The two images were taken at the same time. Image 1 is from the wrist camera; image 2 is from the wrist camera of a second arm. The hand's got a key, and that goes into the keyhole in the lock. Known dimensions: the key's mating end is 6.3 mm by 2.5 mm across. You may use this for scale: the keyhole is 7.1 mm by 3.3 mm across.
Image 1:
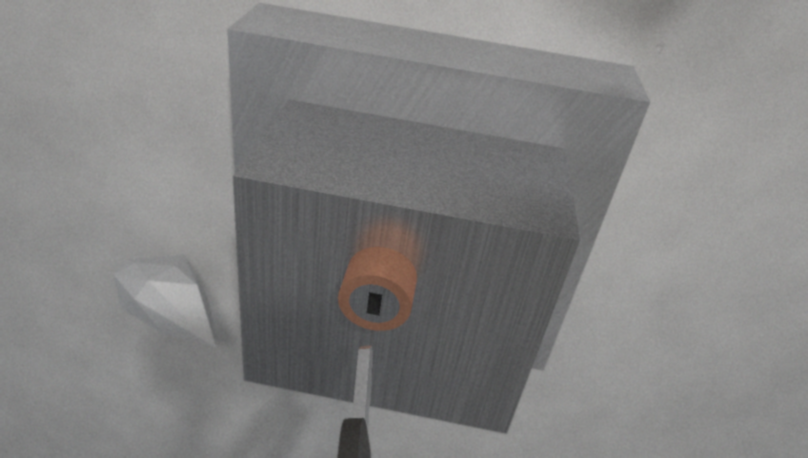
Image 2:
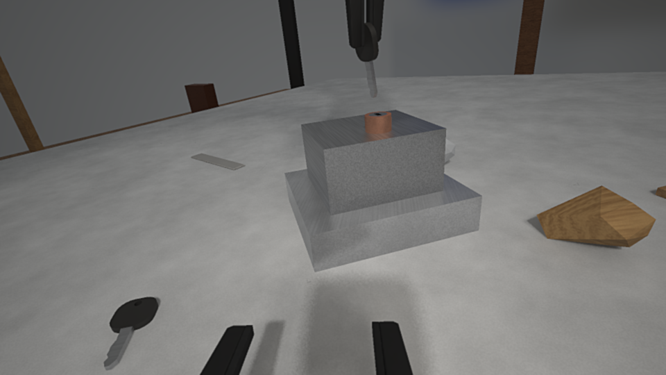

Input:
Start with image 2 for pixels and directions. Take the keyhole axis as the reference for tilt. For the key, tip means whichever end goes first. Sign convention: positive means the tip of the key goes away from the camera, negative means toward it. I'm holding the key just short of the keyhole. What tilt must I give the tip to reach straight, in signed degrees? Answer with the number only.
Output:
-4

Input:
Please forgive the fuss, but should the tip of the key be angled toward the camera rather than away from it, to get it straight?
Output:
Yes

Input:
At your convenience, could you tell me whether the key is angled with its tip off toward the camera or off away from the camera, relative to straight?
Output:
Away

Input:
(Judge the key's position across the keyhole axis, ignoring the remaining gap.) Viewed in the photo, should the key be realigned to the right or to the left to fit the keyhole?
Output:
Right

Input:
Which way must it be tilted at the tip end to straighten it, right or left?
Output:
left

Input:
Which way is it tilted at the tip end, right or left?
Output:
right

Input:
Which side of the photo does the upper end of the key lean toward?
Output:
The left.

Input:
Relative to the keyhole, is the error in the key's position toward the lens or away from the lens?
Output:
Away from the lens
